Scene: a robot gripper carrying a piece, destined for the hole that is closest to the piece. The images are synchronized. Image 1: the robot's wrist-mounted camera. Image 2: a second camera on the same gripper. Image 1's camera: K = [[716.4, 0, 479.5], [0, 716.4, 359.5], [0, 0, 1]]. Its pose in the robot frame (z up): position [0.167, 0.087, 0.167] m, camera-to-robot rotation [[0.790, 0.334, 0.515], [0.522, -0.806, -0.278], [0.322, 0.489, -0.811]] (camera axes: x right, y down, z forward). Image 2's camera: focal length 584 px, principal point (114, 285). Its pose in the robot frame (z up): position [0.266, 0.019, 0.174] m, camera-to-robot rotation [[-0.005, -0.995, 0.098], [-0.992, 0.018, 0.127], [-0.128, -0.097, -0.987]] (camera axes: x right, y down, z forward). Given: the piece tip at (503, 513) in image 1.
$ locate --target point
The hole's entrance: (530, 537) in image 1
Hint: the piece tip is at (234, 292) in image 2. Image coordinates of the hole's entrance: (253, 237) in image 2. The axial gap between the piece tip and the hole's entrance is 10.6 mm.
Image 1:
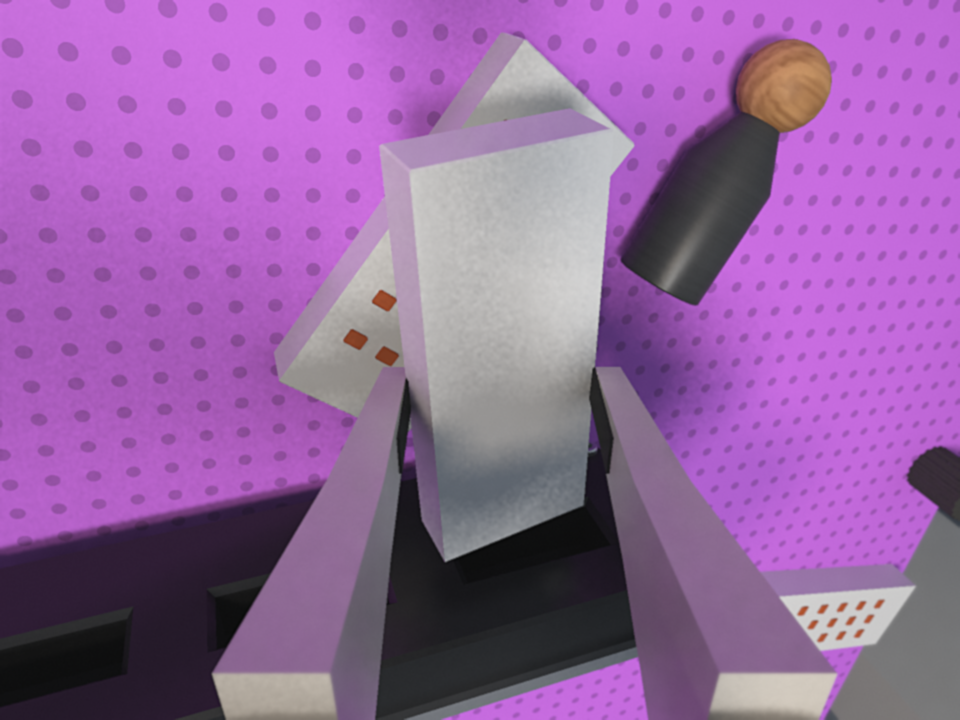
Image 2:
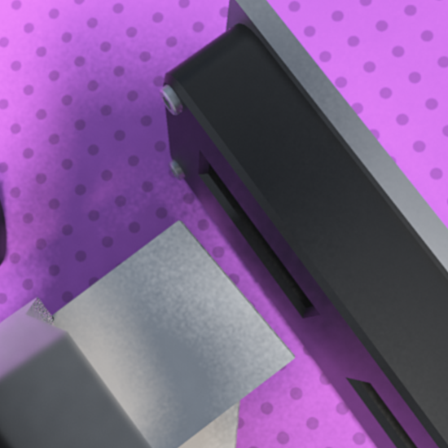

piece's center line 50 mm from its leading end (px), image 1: (500, 352)
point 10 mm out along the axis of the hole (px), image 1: (531, 509)
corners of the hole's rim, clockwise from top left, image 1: (449, 534), (585, 501), (611, 540), (467, 578)
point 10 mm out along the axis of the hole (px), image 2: (216, 263)
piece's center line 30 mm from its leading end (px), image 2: (127, 373)
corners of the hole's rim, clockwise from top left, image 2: (203, 158), (313, 308), (299, 312), (202, 177)
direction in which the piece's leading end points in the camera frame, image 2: [0.80, -0.60, 0.03]
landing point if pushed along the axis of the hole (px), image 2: (273, 265)
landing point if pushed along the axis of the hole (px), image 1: (502, 544)

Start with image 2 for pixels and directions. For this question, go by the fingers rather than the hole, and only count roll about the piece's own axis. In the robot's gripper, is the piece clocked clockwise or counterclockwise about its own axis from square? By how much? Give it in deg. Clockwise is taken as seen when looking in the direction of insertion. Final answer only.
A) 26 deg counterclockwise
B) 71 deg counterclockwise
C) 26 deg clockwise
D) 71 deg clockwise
A

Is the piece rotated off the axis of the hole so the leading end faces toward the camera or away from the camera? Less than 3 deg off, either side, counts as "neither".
away

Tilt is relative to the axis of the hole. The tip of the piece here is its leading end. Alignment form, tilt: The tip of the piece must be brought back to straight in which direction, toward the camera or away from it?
The tip must be brought back 5° toward the camera.

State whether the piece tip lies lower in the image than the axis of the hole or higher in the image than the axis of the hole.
lower

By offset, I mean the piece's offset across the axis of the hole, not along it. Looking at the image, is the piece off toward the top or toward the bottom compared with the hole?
It's off toward the bottom of the image.

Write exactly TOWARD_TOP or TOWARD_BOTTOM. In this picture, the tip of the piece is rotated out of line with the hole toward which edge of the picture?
TOWARD_TOP

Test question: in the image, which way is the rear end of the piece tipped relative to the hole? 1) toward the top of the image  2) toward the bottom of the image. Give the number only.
2

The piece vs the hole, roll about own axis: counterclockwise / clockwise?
counterclockwise

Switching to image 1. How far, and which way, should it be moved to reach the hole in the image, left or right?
7.1 mm right

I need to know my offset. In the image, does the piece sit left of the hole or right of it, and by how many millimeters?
Left of it, 7.1 mm
